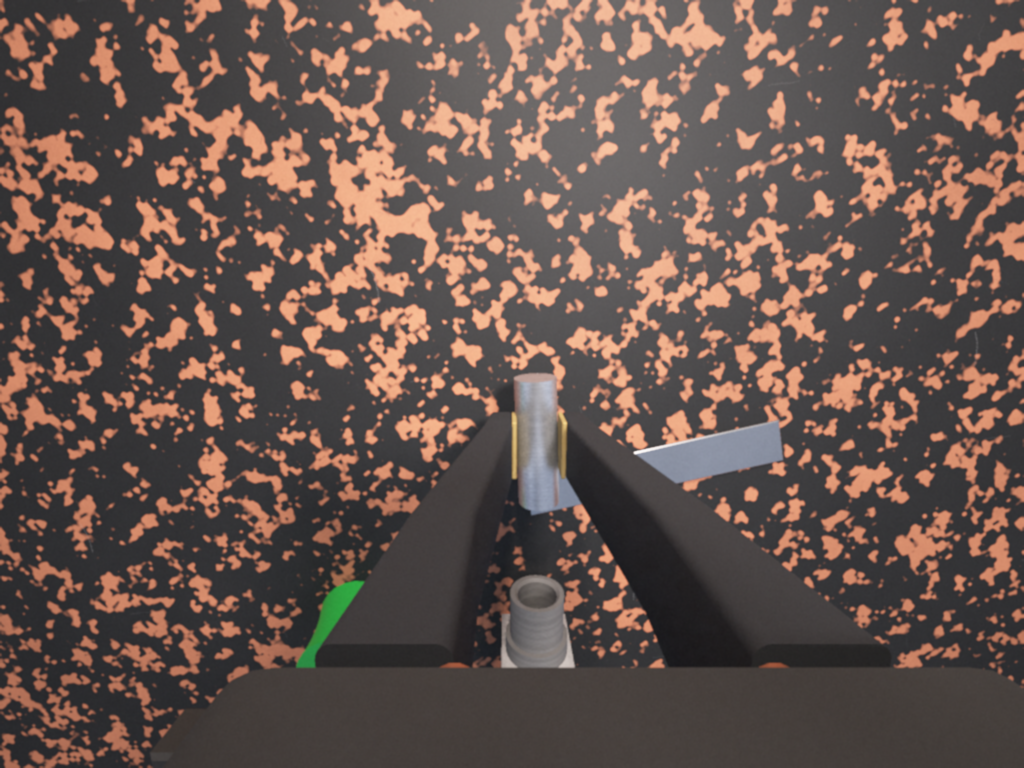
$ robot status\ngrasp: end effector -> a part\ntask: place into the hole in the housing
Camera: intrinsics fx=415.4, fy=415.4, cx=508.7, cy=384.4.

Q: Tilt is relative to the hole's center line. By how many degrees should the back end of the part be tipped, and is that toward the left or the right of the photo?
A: 2°, toward the right.
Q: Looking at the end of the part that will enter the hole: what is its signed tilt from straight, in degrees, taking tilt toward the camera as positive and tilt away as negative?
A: -2°
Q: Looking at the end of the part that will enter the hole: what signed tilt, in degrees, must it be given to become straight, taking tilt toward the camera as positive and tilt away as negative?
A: 2°
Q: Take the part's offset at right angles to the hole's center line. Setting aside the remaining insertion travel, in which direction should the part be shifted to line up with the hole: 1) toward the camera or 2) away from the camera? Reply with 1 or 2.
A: 2
